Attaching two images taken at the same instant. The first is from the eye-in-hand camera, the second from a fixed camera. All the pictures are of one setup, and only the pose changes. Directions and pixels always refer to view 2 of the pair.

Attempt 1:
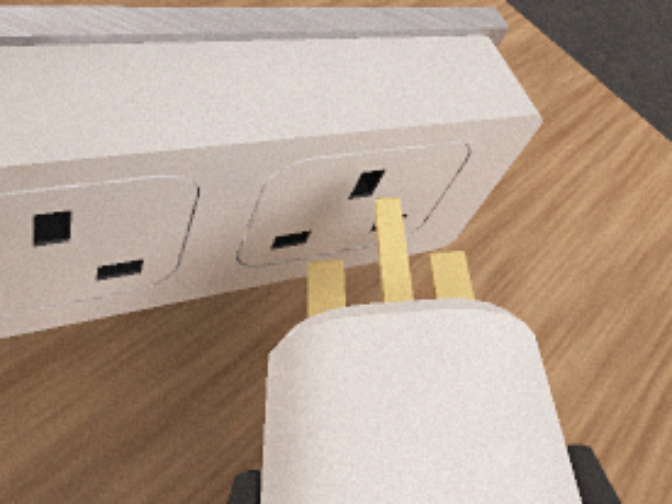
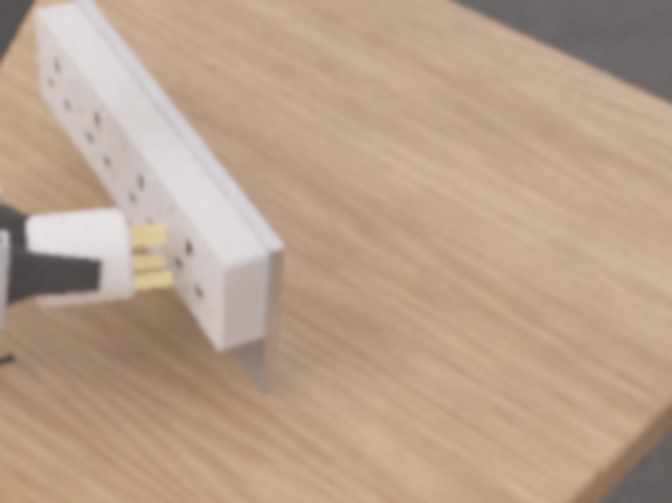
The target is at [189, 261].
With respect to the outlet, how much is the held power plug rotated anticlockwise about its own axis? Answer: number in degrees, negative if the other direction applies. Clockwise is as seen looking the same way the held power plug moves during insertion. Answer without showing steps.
18.8

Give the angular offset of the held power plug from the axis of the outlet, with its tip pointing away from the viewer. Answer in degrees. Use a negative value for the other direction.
-11.3

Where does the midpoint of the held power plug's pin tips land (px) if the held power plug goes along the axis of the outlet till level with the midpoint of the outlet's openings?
[188, 242]

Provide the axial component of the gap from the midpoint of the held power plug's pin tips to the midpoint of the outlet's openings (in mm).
10.5 mm

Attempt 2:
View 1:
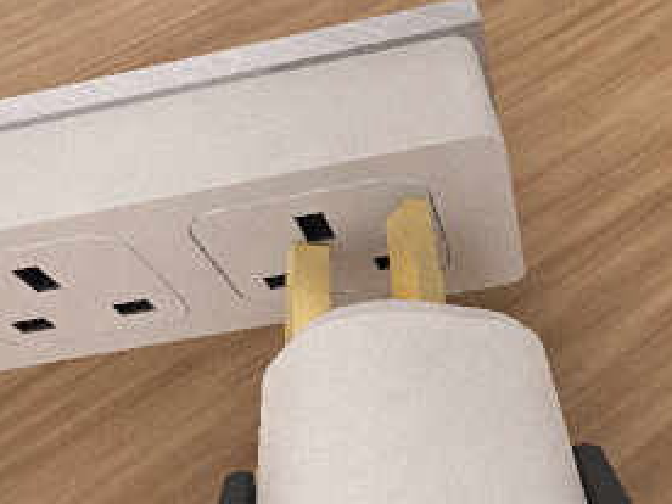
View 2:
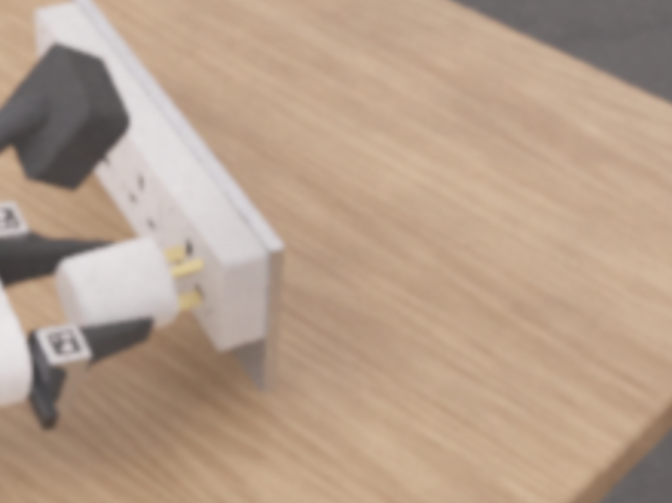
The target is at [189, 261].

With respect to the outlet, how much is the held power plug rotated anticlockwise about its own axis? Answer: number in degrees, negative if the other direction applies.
-36.7

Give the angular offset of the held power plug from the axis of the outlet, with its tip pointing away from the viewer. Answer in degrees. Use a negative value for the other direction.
-0.8

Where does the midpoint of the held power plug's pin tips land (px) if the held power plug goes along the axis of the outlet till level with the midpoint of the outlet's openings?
[201, 267]

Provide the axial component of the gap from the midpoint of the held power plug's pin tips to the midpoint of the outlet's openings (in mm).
1.9 mm

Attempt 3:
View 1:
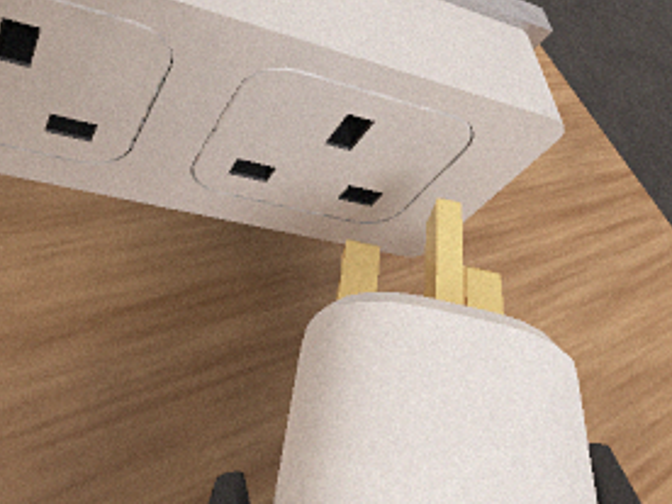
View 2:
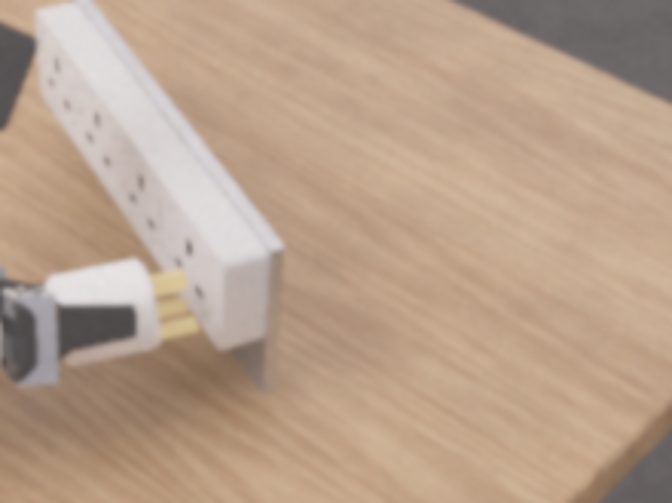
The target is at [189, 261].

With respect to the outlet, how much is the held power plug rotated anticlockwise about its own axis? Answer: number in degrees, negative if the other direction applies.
18.1

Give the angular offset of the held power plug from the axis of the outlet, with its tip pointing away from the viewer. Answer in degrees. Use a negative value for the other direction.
-9.5

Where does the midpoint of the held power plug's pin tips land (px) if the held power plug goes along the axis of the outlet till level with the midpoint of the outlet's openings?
[207, 288]

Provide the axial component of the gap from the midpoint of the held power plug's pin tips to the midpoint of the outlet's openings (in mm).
9.5 mm

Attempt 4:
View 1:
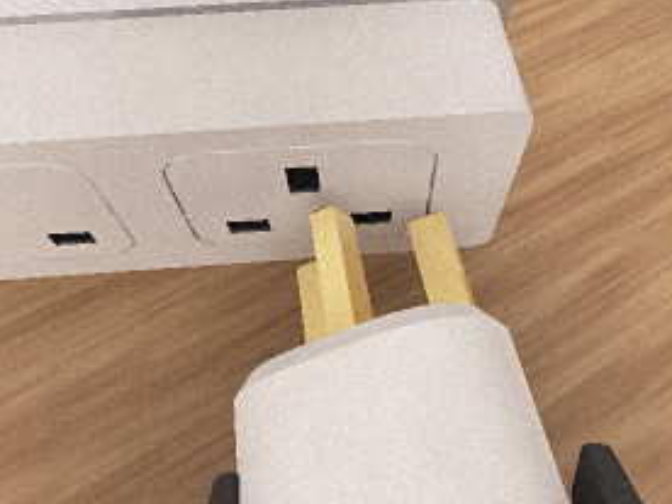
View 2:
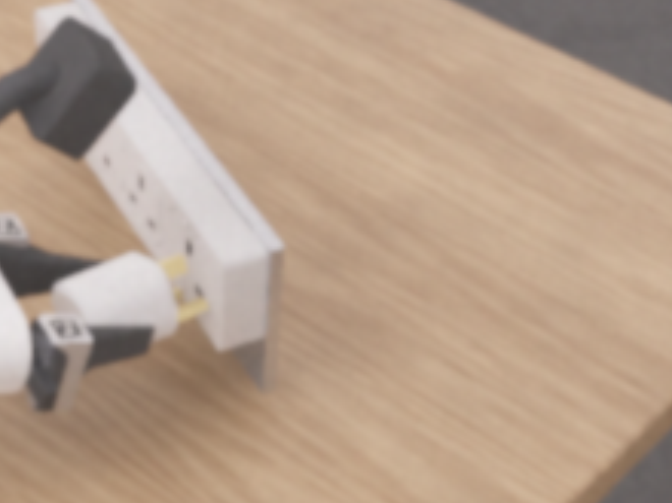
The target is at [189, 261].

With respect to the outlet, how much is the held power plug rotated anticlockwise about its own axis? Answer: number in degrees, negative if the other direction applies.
22.6

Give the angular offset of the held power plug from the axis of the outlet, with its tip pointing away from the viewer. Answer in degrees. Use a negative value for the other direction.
6.2

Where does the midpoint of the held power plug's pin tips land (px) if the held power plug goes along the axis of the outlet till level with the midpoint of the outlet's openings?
[195, 275]

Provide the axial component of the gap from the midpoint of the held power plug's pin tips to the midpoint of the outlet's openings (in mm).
3.8 mm

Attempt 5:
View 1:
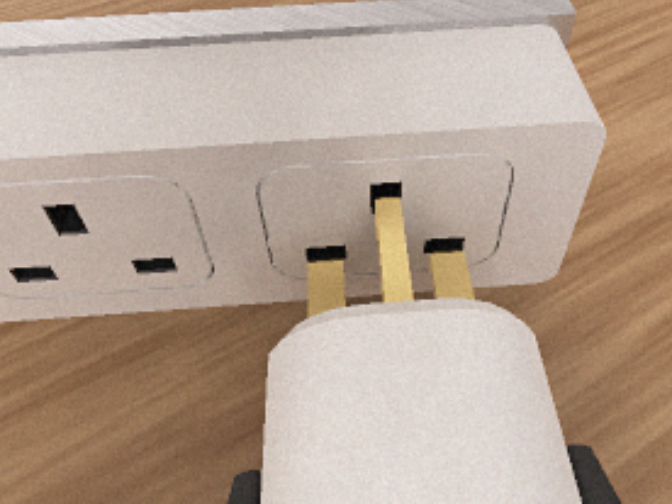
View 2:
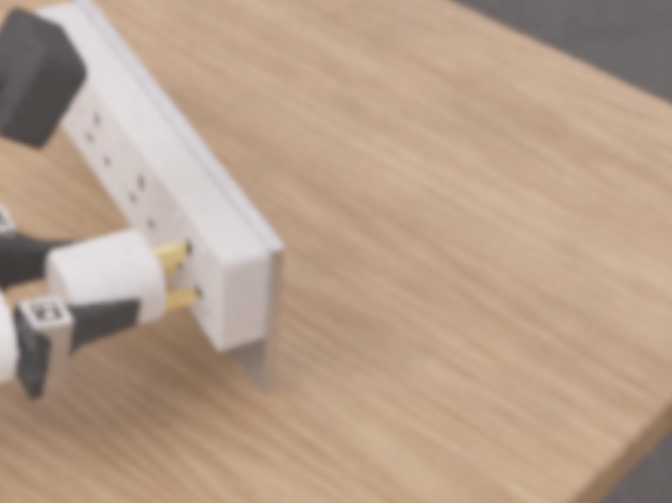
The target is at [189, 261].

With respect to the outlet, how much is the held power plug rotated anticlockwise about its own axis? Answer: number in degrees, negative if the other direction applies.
0.0

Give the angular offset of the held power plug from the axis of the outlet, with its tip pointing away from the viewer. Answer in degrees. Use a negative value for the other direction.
0.0

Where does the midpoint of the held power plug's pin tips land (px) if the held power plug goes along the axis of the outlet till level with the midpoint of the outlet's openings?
[189, 261]

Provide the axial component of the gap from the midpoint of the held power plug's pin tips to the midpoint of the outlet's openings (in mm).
1.8 mm

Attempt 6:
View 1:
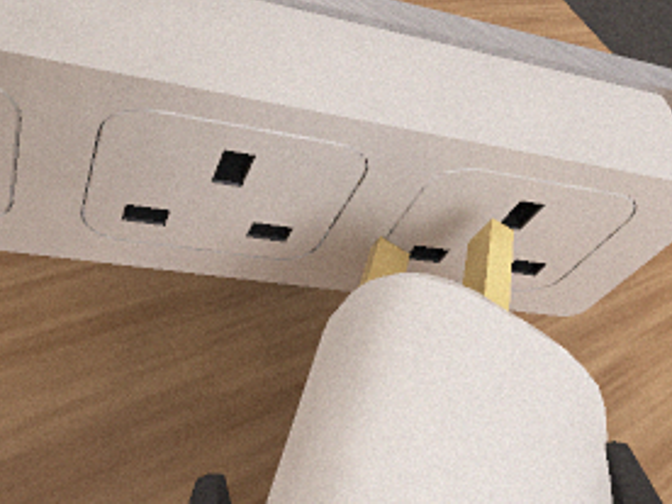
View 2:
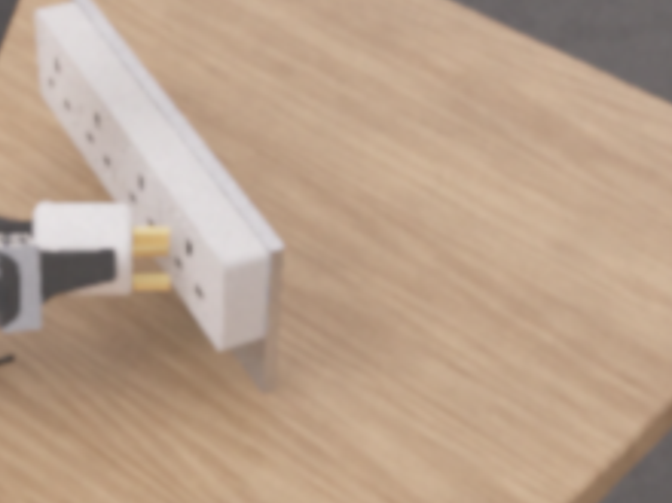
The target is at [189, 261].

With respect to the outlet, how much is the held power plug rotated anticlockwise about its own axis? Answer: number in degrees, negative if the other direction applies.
-3.1

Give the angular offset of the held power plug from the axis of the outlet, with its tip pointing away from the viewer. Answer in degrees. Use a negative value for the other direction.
-16.3

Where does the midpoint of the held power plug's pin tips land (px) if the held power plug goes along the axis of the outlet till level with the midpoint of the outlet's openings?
[180, 246]

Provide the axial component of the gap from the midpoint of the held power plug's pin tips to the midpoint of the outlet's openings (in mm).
5.4 mm
